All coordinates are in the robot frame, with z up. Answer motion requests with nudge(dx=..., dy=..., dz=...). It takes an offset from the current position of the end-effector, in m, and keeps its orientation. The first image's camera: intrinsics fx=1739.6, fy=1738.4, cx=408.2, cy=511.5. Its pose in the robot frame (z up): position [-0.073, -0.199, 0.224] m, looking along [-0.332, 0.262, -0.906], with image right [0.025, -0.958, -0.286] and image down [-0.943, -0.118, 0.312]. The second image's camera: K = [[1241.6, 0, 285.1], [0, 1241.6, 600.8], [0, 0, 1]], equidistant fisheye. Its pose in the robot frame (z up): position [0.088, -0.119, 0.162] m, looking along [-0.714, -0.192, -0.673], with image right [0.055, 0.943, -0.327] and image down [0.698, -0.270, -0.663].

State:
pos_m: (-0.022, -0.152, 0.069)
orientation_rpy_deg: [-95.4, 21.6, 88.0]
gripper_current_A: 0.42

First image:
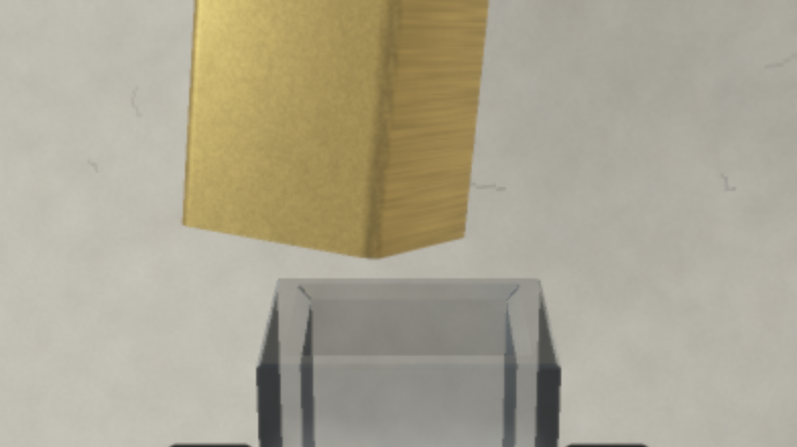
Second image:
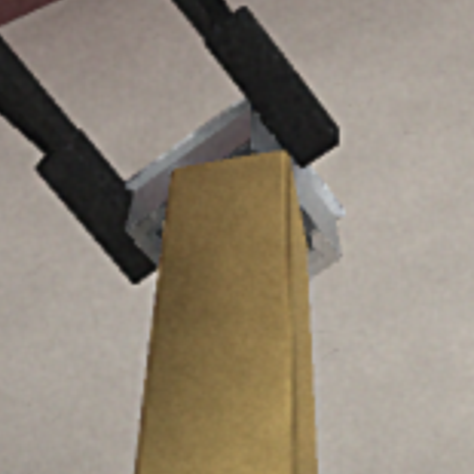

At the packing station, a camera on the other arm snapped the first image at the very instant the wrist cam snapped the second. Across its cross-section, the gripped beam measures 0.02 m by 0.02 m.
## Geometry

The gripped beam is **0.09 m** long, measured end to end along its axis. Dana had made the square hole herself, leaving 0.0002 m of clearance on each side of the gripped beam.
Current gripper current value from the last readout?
0.42 A
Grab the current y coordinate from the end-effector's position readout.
-0.152 m
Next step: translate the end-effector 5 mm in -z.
nudge(dx=0.000, dy=0.000, dz=-0.005)
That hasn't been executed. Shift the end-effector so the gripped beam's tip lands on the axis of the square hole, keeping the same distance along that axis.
nudge(dx=0.001, dy=-0.005, dz=-0.010)
